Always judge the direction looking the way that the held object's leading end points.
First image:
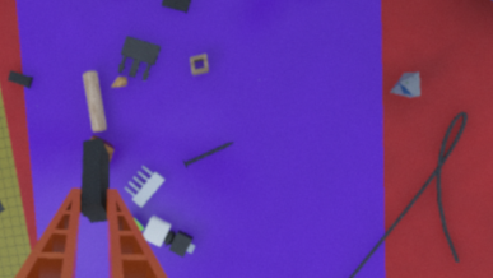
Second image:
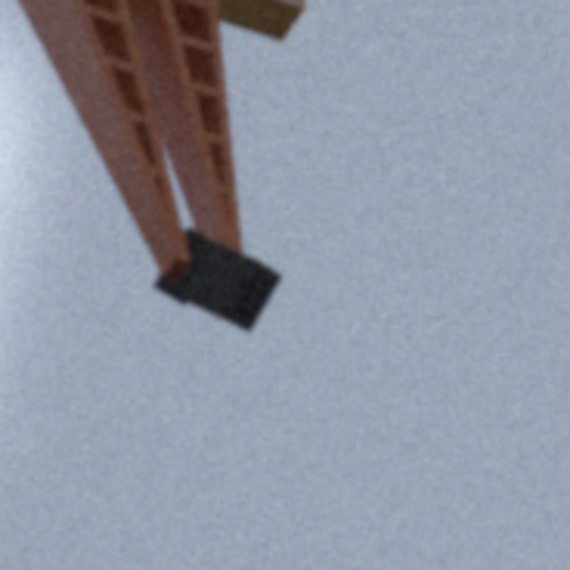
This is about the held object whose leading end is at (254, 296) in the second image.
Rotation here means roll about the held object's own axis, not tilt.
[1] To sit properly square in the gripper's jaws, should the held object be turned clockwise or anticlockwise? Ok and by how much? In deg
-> Clockwise, 18°
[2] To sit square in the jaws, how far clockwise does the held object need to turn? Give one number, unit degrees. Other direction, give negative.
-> 18
